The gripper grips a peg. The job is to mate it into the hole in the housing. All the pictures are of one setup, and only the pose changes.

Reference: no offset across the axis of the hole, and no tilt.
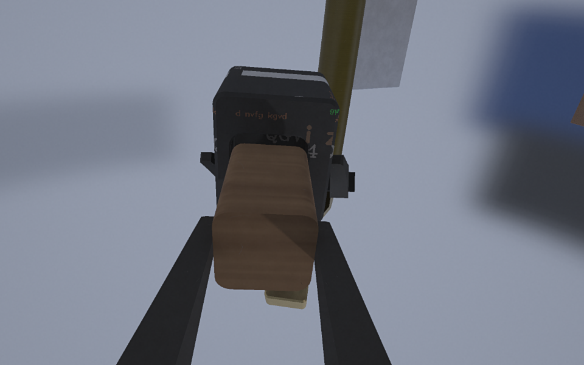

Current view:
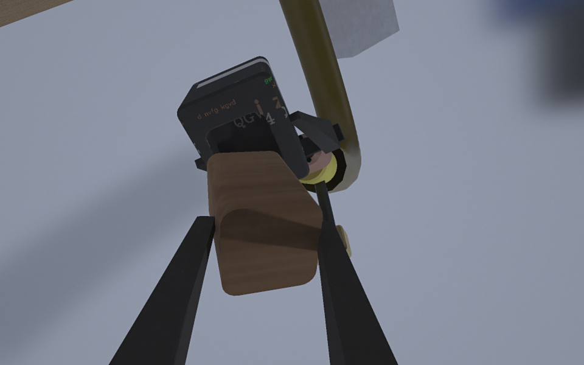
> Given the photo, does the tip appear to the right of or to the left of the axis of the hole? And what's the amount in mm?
right, 0.3 mm

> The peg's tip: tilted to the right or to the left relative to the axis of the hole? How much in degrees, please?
left, 11°

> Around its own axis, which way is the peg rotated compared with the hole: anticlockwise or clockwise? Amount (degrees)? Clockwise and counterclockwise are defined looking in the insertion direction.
clockwise, 26°

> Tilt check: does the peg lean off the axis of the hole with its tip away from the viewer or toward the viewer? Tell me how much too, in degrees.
away, 5°

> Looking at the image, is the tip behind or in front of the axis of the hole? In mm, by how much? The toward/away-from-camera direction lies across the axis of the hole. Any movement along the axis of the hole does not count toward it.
in front, 1.2 mm

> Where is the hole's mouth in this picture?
[245, 149]

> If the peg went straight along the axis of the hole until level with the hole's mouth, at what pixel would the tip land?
[246, 147]

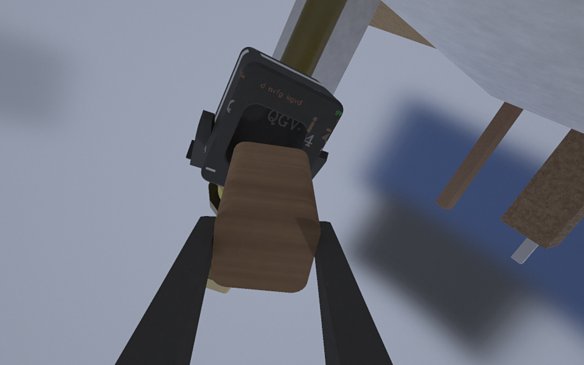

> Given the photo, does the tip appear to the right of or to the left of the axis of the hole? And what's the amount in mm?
left, 3.6 mm

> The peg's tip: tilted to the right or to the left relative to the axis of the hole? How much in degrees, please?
right, 8°

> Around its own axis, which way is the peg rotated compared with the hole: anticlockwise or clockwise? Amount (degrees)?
anticlockwise, 17°

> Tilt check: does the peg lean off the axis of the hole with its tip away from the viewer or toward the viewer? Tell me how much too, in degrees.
0°

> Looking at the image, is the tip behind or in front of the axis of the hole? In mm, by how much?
behind, 4.6 mm

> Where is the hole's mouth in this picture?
[266, 145]

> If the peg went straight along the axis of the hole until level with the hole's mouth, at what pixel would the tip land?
[262, 153]

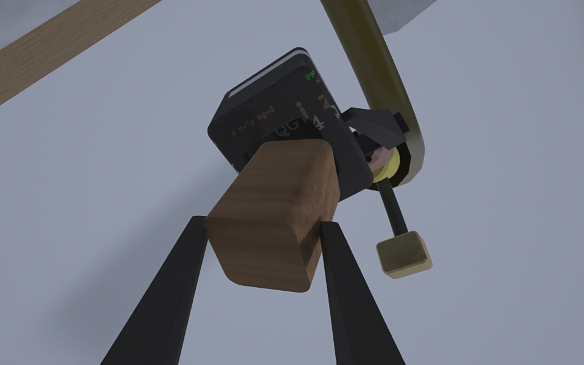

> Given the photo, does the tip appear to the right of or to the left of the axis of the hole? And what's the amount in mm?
right, 3.6 mm

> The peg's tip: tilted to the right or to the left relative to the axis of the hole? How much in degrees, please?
right, 20°

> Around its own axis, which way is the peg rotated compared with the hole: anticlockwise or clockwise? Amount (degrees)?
clockwise, 19°

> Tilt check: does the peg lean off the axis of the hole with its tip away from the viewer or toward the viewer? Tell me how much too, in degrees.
toward, 5°

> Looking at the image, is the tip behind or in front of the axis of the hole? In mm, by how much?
behind, 0.4 mm

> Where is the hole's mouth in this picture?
[292, 163]

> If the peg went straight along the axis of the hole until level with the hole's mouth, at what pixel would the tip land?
[299, 163]

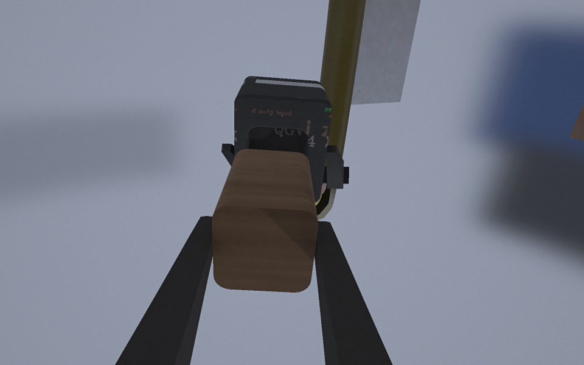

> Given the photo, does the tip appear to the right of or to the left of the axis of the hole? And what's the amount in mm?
left, 2.8 mm

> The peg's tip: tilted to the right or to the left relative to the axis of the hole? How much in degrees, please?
right, 1°

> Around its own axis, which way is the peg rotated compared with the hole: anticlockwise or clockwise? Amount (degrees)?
0°

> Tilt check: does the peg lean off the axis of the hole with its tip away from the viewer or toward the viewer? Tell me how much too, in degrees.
away, 2°

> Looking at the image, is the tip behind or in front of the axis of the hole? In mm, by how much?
in front, 9.0 mm

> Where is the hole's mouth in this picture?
[276, 156]

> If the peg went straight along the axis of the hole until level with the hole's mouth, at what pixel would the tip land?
[273, 144]

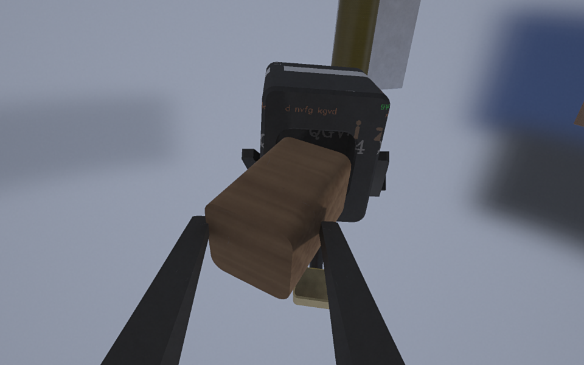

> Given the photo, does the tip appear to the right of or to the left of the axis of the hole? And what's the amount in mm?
left, 2.3 mm

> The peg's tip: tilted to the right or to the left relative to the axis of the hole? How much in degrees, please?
right, 30°

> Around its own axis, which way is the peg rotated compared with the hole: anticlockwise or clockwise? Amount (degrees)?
0°

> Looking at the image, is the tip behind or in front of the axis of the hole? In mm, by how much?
in front, 0.6 mm

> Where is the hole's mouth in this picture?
[314, 166]

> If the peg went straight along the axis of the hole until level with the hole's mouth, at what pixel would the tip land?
[310, 166]

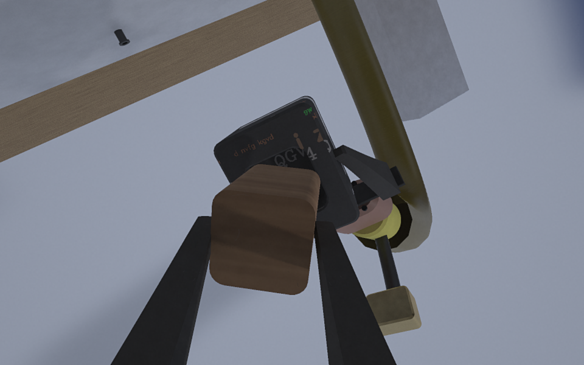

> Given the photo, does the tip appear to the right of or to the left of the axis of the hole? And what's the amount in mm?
right, 0.2 mm

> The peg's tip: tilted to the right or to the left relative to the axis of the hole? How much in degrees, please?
right, 4°

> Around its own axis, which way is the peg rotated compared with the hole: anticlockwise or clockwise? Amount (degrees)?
clockwise, 31°

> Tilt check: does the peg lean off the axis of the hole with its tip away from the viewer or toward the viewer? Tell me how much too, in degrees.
away, 5°

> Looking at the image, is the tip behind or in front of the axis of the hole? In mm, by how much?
behind, 0.3 mm

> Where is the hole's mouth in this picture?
[285, 189]

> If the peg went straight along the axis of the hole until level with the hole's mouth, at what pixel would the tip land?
[285, 189]
